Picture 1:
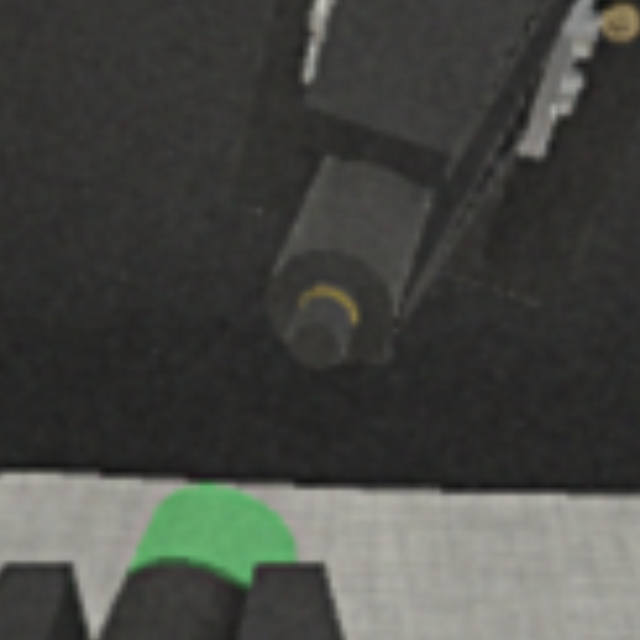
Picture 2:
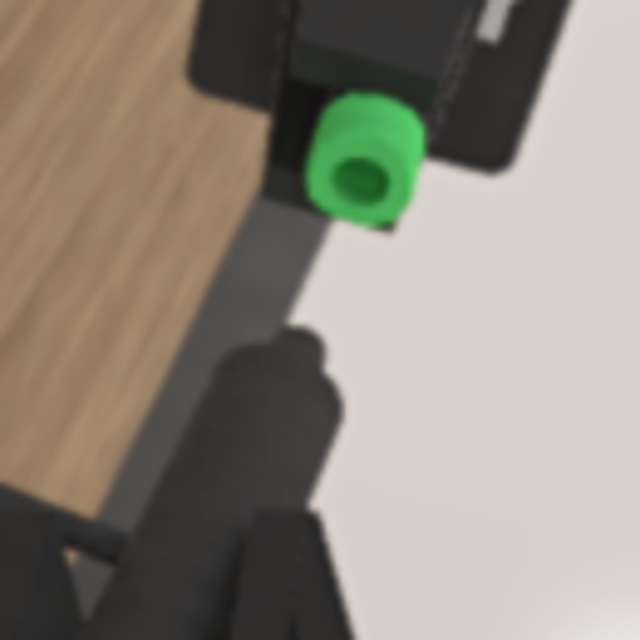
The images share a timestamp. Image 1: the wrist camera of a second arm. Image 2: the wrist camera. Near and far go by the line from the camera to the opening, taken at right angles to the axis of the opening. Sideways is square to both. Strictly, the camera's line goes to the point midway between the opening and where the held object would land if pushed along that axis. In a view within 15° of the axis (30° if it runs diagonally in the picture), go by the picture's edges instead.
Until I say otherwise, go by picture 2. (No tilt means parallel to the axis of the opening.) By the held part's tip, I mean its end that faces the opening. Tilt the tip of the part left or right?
Left
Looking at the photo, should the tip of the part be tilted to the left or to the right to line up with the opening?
To the left.
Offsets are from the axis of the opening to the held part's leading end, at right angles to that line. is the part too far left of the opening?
yes
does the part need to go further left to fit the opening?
no
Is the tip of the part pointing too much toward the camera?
Yes
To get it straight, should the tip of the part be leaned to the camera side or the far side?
Lean it 3.5° to the far side.
